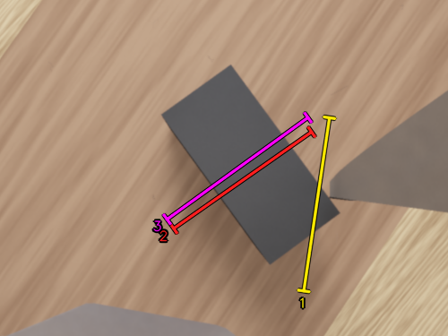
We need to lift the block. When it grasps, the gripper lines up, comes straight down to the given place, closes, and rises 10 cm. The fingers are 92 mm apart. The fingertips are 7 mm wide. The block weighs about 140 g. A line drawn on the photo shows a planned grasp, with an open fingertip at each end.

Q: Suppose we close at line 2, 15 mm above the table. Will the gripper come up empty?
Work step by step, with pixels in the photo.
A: Open fingertips: (173, 228) and (311, 131)
Way in: clear.
The fingers overlap it by 28 mm from their tips.
Width at the pads: 40 mm
Once gripped, the pads press on it head-on.
Weight: about 140 g
Center of mass: (245, 165), 6 mm horizontally from the middle of where it's gripped
The pads can hold that.
Answer: No.
